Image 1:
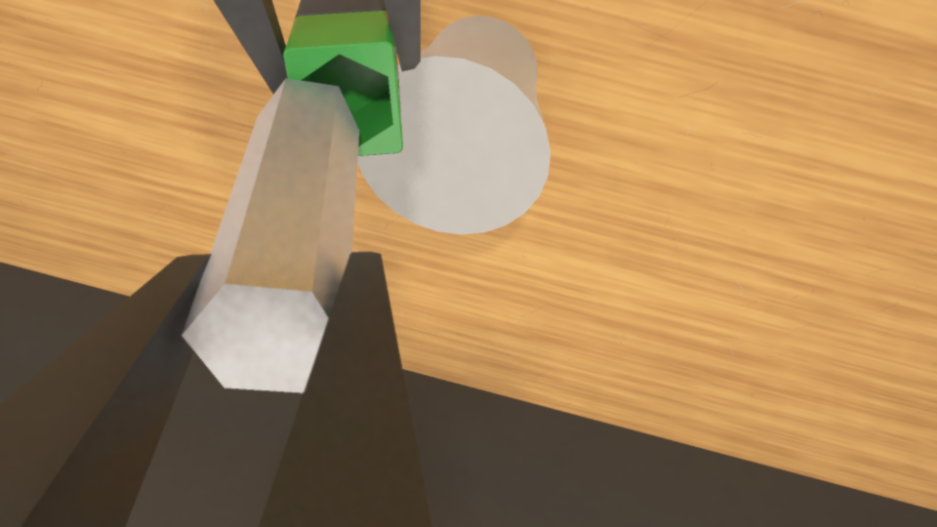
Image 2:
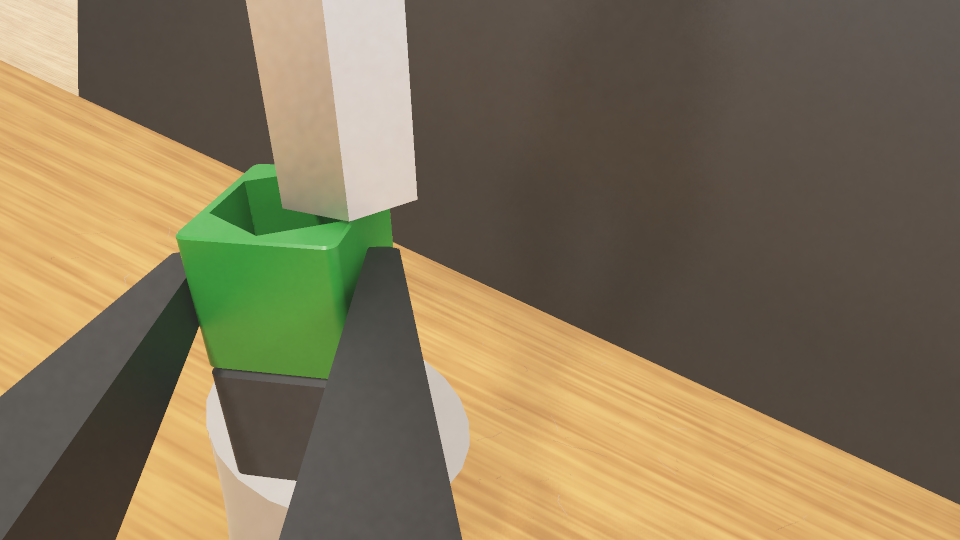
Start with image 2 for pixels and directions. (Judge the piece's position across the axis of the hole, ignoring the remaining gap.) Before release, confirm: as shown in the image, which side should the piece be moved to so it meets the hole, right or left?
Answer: Left
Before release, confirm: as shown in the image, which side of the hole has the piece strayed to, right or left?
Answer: Right
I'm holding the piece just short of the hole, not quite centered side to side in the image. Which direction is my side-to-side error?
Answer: Rightward.
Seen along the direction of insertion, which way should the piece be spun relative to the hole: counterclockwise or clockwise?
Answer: It should be spun clockwise.
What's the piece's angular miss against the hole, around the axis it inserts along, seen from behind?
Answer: 16.6 degrees counterclockwise
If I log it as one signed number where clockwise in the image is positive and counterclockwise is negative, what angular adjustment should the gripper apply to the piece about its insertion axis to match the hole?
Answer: 16.6°
